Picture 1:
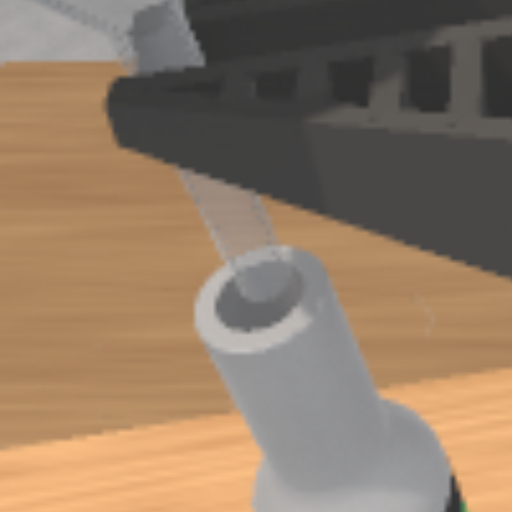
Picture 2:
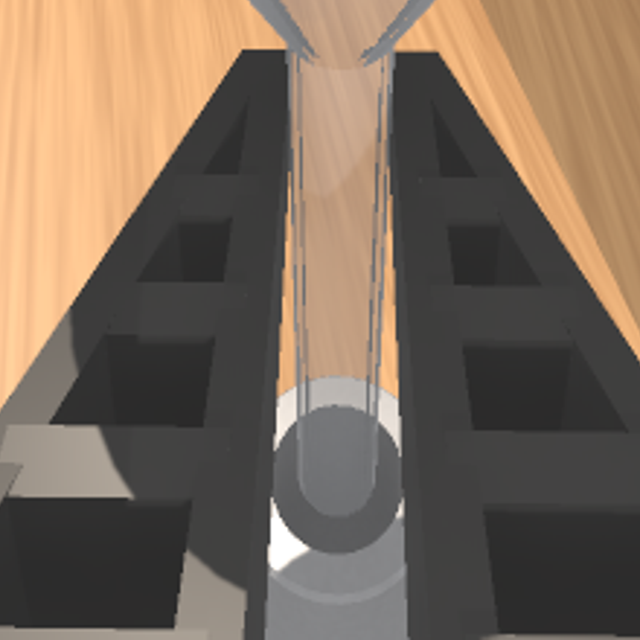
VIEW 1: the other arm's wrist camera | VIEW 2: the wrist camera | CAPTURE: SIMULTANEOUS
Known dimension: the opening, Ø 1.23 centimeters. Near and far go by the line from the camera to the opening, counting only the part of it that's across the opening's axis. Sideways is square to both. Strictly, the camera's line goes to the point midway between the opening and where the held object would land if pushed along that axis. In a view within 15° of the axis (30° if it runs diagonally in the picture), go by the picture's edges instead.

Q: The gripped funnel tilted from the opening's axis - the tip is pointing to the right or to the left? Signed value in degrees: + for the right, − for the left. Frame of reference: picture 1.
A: 0
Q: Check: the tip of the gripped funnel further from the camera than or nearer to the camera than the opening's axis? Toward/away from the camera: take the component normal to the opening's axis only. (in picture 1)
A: nearer
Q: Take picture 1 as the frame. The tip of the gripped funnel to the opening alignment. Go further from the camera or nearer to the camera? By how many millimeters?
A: 1 mm further
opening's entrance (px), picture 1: (259, 295)
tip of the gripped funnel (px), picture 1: (265, 281)
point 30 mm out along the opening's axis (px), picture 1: (181, 130)
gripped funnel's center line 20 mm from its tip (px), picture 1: (215, 173)
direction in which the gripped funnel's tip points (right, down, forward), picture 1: [0.19, 0.72, 0.66]
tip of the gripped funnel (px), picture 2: (337, 472)
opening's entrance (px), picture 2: (337, 474)
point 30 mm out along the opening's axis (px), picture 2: (339, 197)
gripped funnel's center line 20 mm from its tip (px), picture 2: (338, 287)
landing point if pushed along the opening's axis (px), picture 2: (336, 494)
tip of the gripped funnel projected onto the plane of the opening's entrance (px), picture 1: (271, 294)
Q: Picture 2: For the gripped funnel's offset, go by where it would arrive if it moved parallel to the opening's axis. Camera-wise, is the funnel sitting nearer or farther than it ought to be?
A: nearer
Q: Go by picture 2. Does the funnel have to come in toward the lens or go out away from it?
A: out
